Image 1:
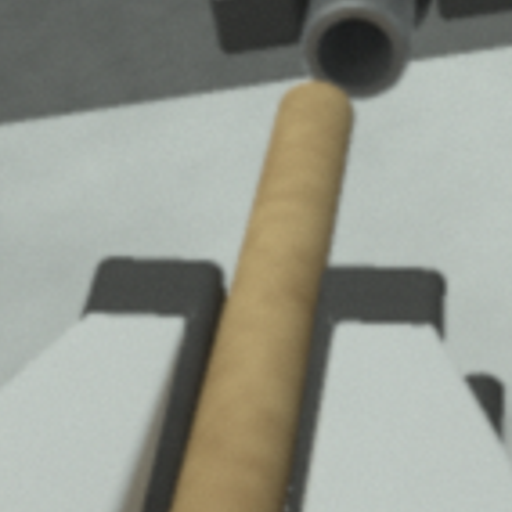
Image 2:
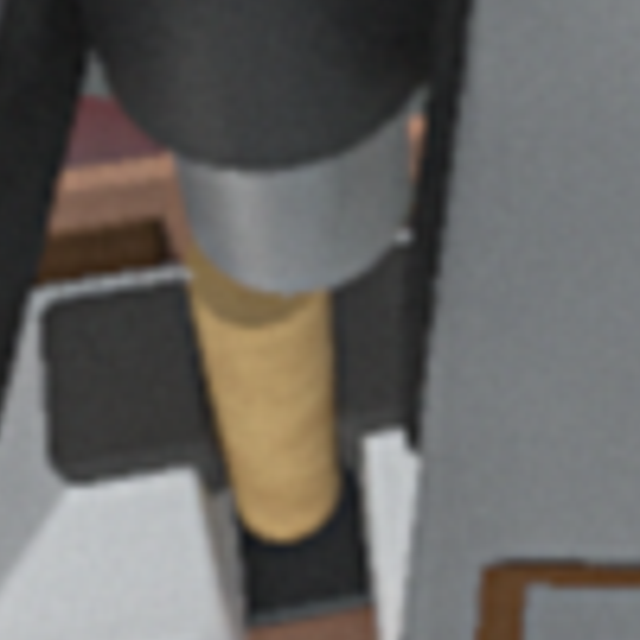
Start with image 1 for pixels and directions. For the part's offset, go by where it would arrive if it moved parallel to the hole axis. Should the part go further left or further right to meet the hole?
right
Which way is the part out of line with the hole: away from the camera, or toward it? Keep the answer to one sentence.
It is out of line away from the camera.
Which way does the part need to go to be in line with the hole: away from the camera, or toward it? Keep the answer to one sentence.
It needs to go toward the camera.
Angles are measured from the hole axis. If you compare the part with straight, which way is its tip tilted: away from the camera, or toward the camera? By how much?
Toward the camera, 7 degrees
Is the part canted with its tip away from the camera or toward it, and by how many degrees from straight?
Tip toward the camera, 7°
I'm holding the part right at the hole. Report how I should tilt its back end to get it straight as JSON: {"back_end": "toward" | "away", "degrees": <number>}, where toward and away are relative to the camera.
{"back_end": "toward", "degrees": 7}
